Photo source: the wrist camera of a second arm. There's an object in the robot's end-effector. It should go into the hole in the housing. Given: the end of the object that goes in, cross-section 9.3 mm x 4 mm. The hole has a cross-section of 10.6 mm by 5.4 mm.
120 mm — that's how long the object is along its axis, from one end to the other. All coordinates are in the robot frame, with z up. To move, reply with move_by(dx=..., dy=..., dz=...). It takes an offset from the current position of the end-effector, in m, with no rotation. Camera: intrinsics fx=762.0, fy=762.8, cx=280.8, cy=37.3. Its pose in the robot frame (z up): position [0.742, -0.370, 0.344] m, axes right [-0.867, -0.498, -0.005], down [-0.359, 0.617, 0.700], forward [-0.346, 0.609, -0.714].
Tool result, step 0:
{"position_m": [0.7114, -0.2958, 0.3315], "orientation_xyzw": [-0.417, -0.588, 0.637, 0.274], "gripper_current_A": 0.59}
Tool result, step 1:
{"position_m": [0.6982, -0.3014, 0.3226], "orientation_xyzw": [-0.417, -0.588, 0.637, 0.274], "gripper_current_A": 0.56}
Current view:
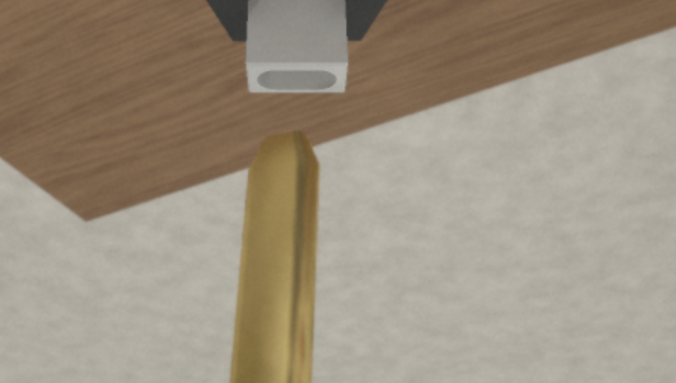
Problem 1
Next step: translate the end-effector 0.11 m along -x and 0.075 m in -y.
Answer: move_by(dx=-0.1100, dy=-0.0750, dz=0.0000)
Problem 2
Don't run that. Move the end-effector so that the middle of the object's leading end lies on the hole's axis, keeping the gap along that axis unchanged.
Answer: move_by(dx=-0.0039, dy=0.0040, dz=-0.0013)
